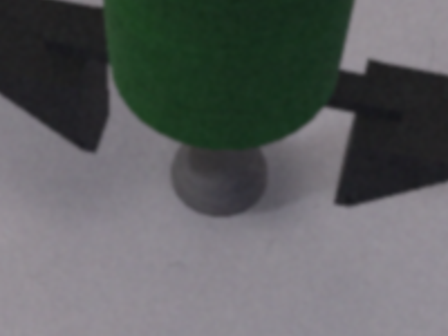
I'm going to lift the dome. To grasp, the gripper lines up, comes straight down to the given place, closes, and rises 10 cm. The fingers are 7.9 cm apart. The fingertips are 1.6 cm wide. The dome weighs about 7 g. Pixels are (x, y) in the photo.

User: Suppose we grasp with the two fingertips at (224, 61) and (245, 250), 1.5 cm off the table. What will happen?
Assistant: It slips out of the fingers as they lift.
